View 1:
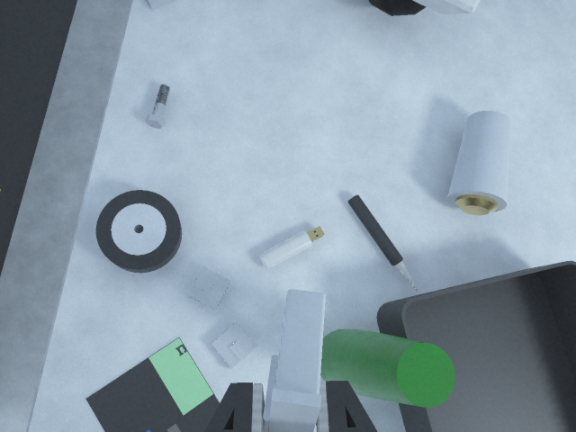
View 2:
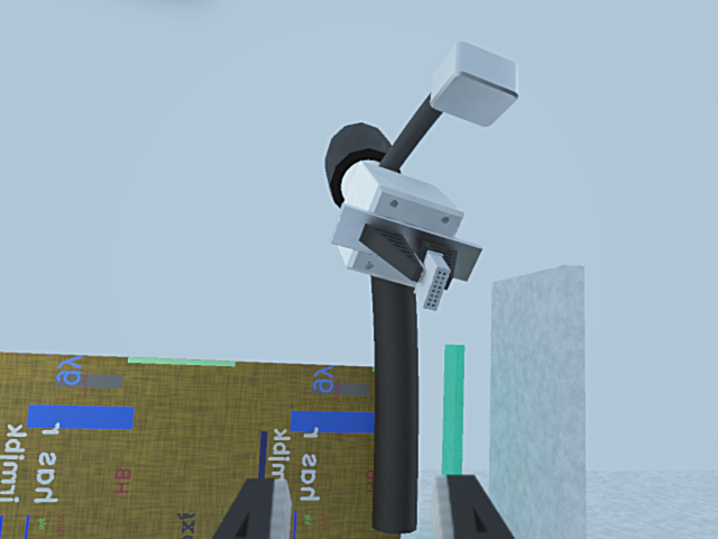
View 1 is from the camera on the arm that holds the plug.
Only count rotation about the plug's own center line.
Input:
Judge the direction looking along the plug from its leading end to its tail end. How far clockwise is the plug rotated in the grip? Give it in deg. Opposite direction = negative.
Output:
-4

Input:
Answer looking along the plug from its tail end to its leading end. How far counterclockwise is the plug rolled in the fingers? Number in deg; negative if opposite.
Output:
-4

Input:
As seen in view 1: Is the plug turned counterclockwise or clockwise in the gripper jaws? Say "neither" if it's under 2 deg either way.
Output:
clockwise

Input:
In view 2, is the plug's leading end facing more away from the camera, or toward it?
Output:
toward

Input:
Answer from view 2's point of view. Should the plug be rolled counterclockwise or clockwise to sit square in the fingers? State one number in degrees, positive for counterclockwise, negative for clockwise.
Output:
-4
